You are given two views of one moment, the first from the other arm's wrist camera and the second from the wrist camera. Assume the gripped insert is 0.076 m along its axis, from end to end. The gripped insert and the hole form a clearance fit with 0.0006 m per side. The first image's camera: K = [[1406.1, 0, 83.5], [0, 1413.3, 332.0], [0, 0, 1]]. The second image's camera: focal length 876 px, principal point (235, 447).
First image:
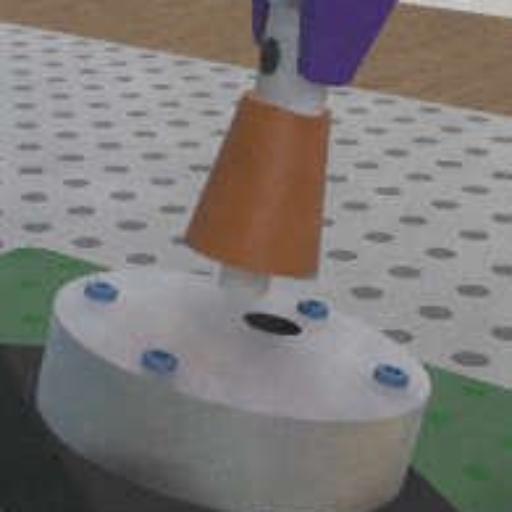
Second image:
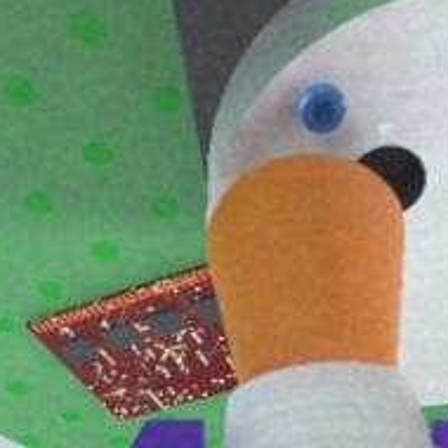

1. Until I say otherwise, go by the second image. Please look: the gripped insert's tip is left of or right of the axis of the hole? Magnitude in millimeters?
Left, 12.9 mm
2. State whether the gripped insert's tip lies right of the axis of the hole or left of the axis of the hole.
Left
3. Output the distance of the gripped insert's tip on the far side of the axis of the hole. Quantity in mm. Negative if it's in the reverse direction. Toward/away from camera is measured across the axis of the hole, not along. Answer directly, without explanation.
0.9
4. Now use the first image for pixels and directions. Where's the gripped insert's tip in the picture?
(242, 287)
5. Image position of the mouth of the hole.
(272, 324)
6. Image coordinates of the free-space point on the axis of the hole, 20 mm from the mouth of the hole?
(296, 230)
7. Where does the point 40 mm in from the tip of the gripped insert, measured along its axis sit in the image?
(287, 100)
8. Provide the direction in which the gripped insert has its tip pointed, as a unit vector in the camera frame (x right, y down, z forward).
[-0.19, 0.92, 0.34]
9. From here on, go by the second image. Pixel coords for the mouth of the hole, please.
(385, 183)
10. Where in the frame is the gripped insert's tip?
(302, 215)
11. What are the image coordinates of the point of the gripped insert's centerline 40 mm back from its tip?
(320, 399)
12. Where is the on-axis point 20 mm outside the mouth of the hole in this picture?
(403, 261)
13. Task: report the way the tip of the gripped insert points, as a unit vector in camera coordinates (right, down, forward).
[0.00, -0.73, 0.68]
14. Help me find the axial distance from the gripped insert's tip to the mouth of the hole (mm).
2.8 mm
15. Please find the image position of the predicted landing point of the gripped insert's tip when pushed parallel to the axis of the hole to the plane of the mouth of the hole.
(301, 205)
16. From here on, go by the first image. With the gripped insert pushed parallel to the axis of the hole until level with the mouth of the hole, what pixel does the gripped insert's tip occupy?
(239, 300)
